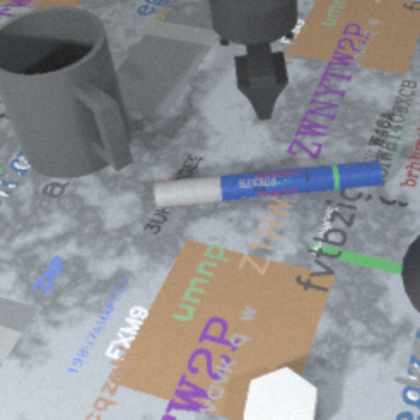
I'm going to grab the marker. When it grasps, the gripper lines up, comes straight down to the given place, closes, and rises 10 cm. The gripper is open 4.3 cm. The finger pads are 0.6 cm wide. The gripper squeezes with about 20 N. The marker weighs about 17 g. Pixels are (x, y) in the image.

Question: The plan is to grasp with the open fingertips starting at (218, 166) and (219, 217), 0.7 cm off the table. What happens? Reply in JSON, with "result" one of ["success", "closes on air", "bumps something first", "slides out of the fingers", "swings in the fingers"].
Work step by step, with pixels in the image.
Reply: Way in: clear.
The fingers overlap it by 0.9 cm from their tips.
Width at the pads: 1.5 cm
Once gripped, the pads press on it head-on.
Weight: about 17 g
Center of mass: (268, 183), 3.0 cm horizontally from the middle of where it's gripped
The pads can hold that.
Answer: {"result": "success"}
